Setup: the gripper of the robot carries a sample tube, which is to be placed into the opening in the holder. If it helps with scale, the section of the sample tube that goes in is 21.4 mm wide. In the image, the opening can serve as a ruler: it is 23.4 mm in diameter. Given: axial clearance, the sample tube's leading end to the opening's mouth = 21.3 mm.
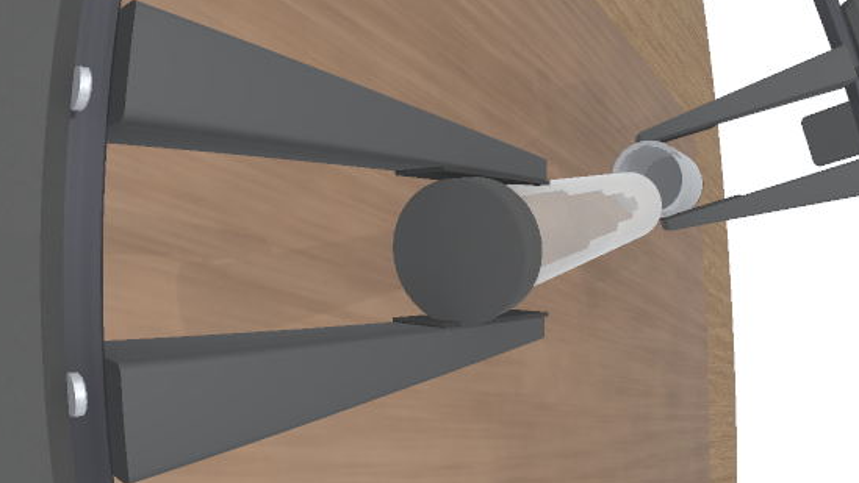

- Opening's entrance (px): (649, 179)
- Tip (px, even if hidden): (630, 205)
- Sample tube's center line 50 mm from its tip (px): (581, 218)
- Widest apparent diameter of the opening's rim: 66 px
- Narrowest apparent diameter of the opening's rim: 64 px
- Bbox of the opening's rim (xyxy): [617, 146, 682, 212]
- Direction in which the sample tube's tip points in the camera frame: [0.39, -0.12, 0.91]
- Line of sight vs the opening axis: 10 degrees
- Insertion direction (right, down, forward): [0.34, -0.05, 0.94]
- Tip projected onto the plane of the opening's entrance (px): (641, 205)
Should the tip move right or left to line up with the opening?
Right
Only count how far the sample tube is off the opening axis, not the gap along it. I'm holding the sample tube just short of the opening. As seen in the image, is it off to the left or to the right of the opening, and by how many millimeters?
To the left, 2.7 mm
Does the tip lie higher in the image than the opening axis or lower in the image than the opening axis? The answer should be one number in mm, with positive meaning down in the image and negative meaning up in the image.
9.2
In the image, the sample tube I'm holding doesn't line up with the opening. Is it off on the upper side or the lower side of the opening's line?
lower
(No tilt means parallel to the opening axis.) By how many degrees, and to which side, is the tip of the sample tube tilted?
3° to the right
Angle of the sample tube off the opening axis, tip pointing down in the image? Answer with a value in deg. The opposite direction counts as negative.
-4
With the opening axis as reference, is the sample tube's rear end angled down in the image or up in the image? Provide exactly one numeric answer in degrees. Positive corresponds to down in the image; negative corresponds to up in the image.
4
